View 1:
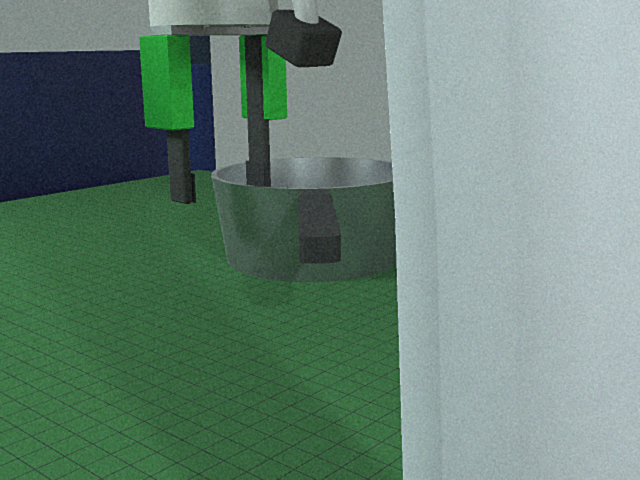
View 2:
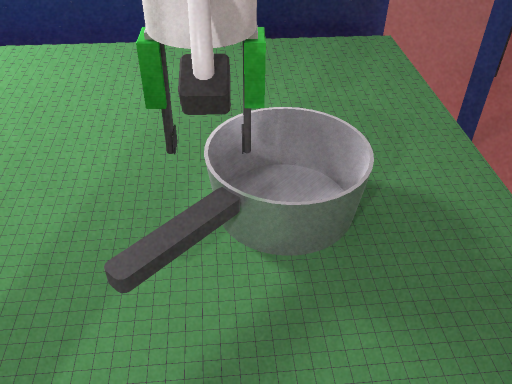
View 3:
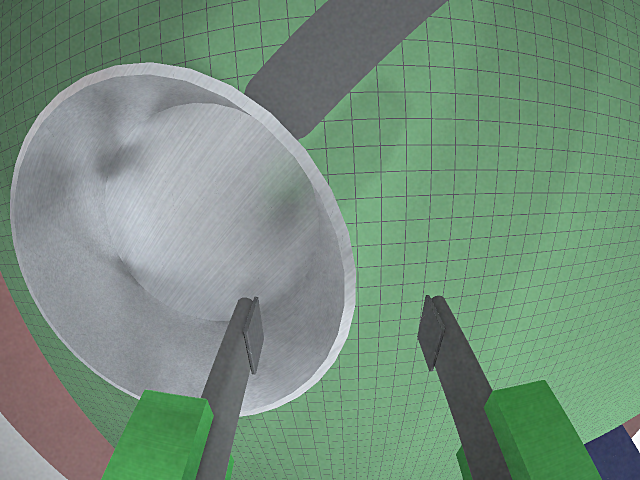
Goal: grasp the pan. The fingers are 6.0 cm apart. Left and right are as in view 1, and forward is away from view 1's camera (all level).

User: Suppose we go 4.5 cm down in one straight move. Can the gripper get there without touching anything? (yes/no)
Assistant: yes
